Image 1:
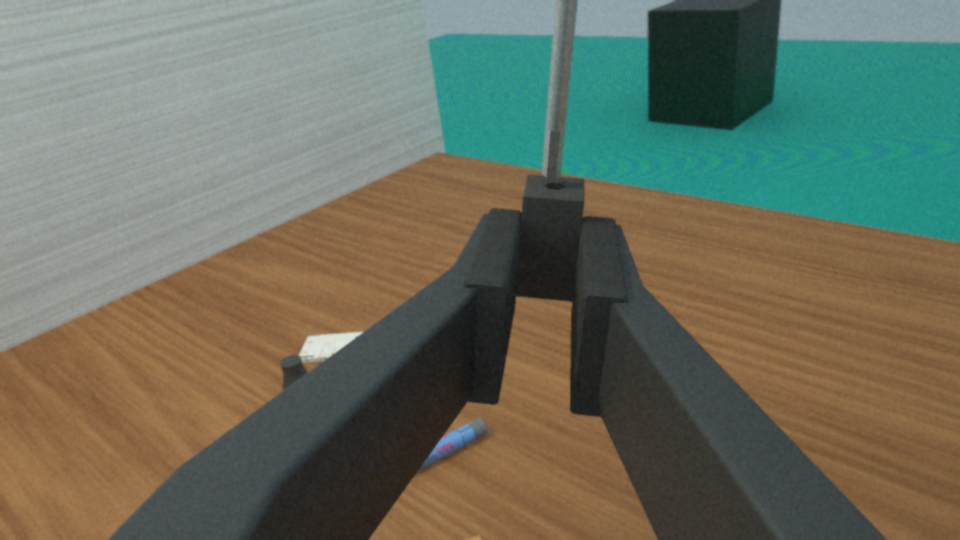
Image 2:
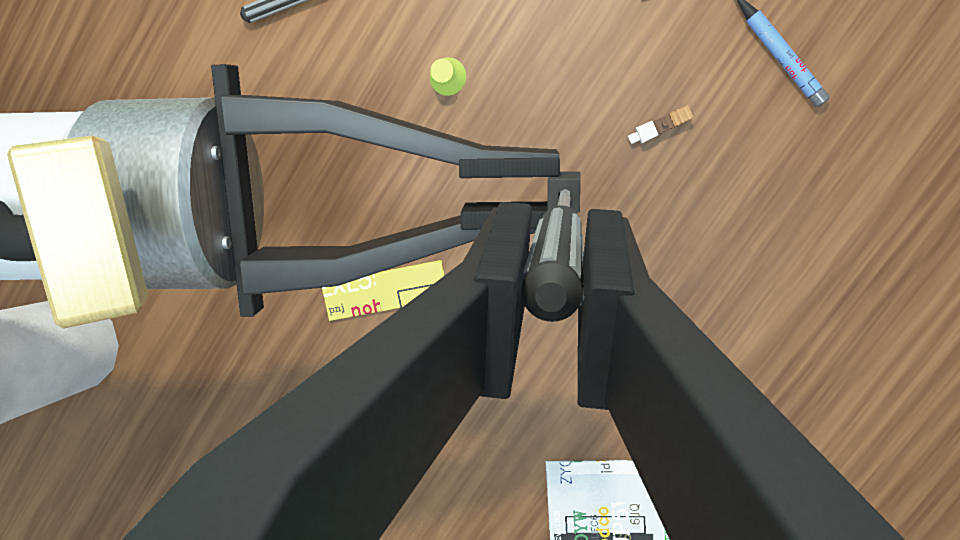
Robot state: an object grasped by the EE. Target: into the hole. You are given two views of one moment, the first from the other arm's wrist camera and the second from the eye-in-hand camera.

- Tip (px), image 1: (551, 175)
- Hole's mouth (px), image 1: (554, 186)
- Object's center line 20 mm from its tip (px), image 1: (560, 77)
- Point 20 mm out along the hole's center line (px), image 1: (564, 88)
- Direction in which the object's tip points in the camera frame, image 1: [-0.03, 0.87, 0.49]
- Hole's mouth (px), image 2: (563, 195)
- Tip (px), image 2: (565, 194)
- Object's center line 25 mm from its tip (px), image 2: (563, 205)
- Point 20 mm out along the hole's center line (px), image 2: (562, 204)
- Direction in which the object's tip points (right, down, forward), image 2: [0.14, -0.25, 0.96]
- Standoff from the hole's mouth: 2.0 mm
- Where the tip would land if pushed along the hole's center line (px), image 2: (565, 193)
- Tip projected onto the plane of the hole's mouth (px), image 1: (550, 184)

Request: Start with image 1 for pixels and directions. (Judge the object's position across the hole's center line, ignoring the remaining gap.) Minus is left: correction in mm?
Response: 0.9 mm

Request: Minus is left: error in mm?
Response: -0.9 mm

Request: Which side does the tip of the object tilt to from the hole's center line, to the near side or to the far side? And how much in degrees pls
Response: 0 deg

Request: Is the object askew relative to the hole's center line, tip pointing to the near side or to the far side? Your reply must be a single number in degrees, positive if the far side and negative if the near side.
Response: 0

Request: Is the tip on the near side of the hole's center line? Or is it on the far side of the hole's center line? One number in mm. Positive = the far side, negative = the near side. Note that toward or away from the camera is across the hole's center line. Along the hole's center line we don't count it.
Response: 0.6
